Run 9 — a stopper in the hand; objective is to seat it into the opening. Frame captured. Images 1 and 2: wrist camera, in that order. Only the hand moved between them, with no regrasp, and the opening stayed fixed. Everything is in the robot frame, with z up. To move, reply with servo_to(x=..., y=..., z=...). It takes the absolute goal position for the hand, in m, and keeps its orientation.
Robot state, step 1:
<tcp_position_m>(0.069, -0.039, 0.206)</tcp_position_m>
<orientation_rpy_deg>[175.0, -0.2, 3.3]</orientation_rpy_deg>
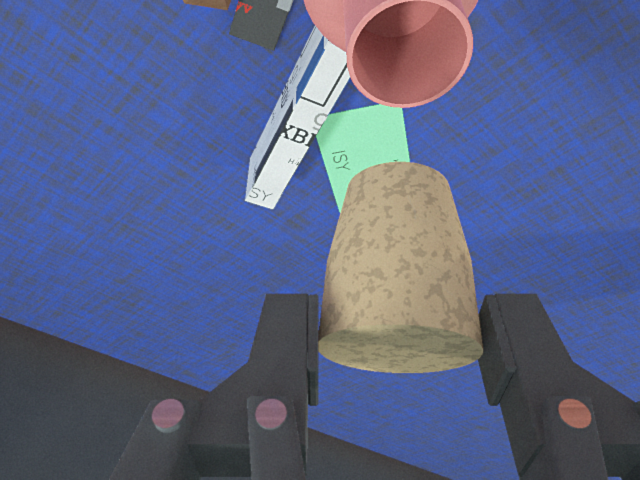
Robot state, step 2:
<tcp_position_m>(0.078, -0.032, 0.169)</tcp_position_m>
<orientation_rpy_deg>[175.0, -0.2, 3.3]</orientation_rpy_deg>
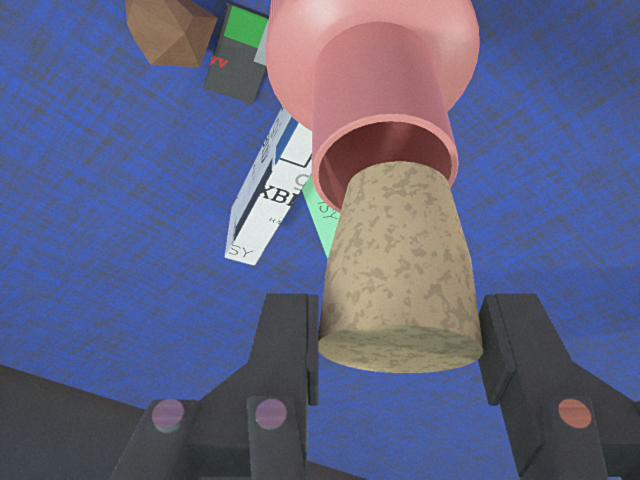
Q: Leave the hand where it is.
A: servo_to(x=0.078, y=-0.032, z=0.169)
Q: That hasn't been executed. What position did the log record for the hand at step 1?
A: (0.069, -0.039, 0.206)
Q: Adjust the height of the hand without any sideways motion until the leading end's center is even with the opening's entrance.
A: servo_to(x=0.078, y=-0.032, z=0.165)
